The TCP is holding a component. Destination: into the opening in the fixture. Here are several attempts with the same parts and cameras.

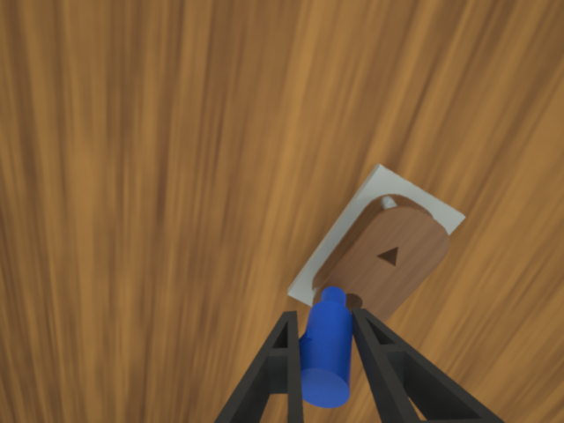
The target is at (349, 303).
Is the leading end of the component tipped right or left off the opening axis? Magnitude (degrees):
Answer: 9.8° right

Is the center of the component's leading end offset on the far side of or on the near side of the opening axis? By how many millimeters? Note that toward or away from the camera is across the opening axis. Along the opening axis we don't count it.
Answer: 7 mm to the near side
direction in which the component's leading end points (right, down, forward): [0.24, -0.40, 0.88]

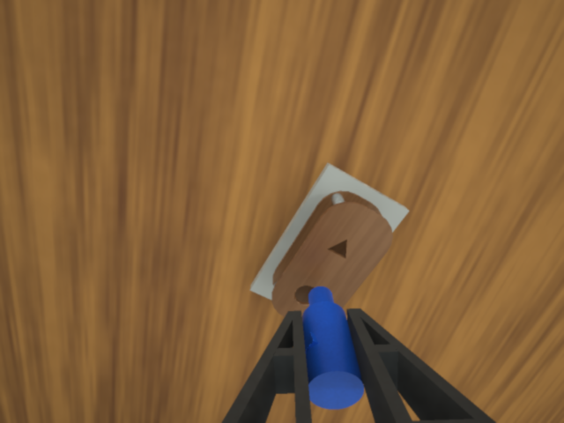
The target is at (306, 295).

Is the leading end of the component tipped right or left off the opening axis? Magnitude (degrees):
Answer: 0.5° right

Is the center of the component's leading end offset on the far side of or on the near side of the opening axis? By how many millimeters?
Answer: 6 mm to the near side
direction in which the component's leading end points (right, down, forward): [0.01, -0.41, 0.91]

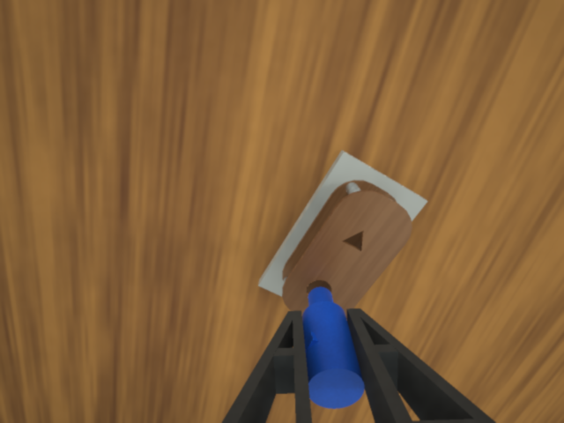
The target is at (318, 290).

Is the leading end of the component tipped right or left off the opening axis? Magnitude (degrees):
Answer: 0.0°

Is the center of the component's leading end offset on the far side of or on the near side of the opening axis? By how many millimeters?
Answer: 0 mm
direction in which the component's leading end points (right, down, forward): [0.01, -0.38, 0.92]

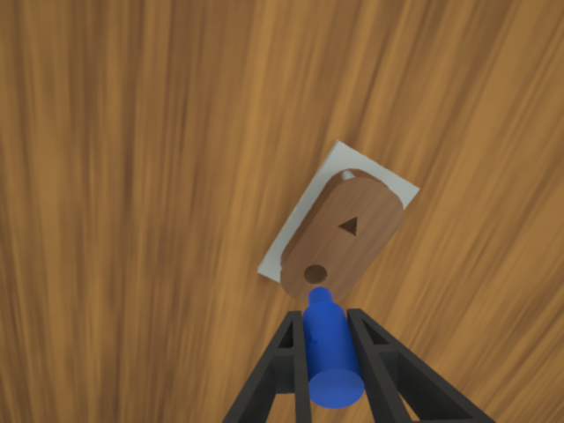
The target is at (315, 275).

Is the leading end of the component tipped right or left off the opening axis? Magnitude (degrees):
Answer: 0.0°

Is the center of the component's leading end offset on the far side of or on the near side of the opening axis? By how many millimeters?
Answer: 3 mm to the far side
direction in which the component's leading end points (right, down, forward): [0.01, -0.38, 0.92]

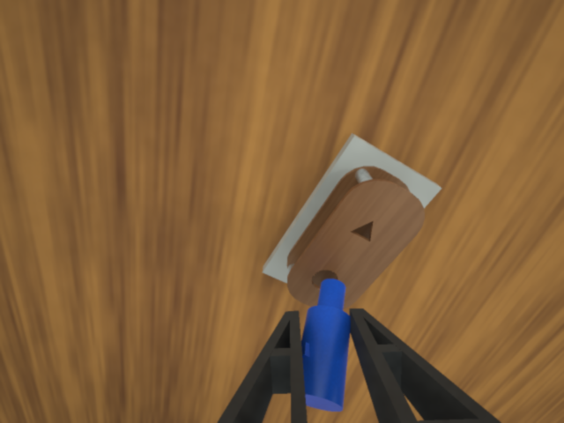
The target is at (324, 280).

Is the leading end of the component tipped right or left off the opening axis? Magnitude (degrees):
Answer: 16.9° right

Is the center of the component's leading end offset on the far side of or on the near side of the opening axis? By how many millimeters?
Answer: 0 mm
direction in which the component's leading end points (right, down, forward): [0.24, -0.72, 0.65]

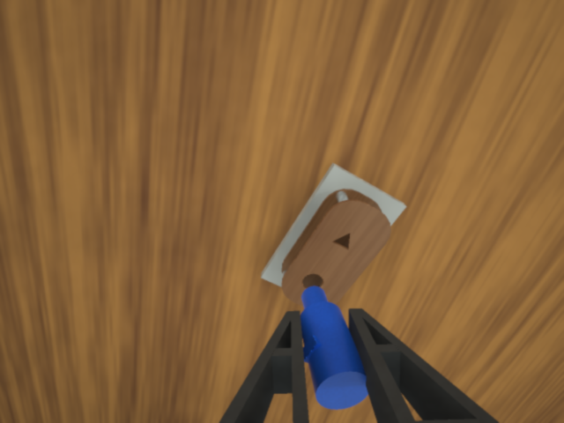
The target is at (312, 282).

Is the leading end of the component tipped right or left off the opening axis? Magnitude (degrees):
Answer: 7.1° left

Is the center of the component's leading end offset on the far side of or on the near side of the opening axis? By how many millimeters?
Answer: 12 mm to the near side
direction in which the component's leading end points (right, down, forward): [-0.12, -0.42, 0.90]

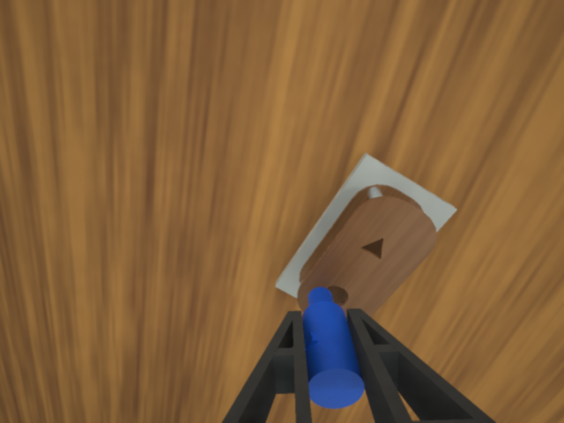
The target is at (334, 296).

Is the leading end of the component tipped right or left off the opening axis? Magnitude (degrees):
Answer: 6.6° left

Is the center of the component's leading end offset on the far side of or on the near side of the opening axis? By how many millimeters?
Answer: 1 mm to the near side
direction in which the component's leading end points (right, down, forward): [0.01, -0.38, 0.92]

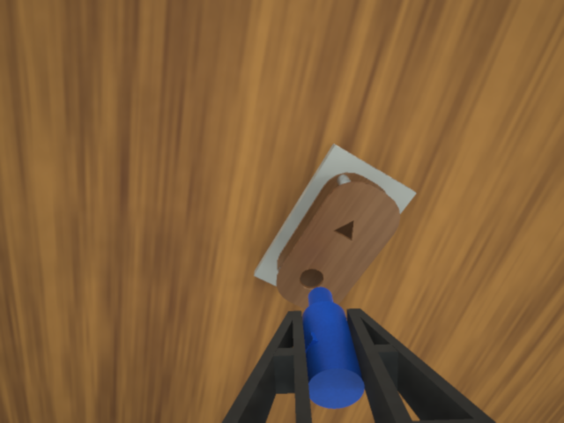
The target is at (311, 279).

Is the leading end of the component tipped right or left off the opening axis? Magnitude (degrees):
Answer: 0.0°

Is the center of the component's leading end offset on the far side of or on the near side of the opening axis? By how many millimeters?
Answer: 2 mm to the far side
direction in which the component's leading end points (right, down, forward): [0.01, -0.38, 0.92]
